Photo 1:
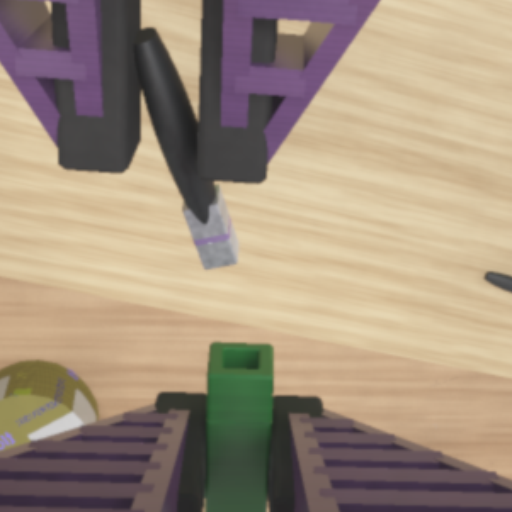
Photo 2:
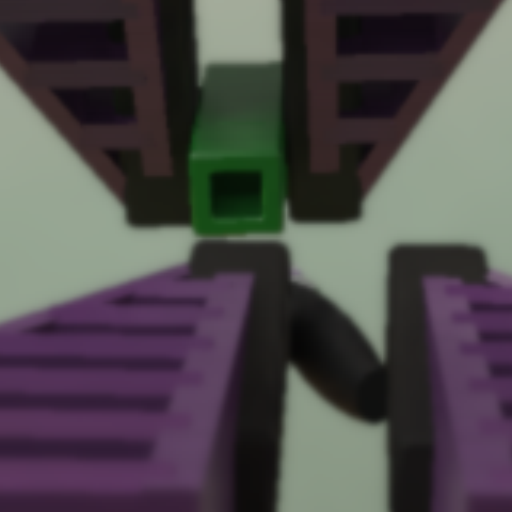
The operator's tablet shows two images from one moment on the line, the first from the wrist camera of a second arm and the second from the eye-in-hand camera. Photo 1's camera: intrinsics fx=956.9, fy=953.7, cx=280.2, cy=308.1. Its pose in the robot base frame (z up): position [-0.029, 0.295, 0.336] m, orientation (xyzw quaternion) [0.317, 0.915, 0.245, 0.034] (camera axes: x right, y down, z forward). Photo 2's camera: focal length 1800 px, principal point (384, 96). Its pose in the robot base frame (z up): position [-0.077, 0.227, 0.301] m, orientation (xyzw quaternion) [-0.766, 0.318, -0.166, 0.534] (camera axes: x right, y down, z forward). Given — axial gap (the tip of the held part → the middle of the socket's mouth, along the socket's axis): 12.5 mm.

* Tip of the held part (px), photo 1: (221, 257)
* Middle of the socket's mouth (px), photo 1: (241, 358)
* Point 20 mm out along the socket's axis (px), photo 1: (246, 209)
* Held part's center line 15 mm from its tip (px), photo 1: (184, 150)
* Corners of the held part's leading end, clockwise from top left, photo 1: (206, 249), (239, 243), (238, 264), (203, 271)
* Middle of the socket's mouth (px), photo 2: (236, 195)
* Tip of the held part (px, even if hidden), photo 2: (265, 286)
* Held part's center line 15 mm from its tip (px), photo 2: (317, 338)
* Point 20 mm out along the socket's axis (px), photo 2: (226, 300)
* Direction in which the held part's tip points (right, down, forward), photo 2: [-0.32, -0.16, 0.93]
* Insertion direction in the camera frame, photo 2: [-0.04, -0.35, 0.94]
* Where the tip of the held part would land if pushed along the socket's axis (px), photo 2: (268, 222)
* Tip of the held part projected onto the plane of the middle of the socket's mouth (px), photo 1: (220, 346)

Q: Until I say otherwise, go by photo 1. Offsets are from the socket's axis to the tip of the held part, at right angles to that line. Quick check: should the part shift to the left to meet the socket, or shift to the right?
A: It should shift to the right.

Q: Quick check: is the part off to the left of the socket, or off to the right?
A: It's off to the left.

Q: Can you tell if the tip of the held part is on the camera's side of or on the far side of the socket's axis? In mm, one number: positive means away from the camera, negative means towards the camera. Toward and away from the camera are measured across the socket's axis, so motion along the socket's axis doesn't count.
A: 2.7

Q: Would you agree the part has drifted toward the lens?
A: No

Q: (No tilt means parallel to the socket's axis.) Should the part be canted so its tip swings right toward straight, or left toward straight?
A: Left

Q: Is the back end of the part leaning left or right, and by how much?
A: Left, 16.7°

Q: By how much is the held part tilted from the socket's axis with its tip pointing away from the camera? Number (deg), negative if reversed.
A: 10.2

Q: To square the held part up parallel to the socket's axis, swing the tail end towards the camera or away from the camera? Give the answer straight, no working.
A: Away

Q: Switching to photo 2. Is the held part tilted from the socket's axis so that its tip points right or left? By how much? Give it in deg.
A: 15.3° left

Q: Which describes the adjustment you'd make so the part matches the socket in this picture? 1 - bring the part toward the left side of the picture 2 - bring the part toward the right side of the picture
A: 1
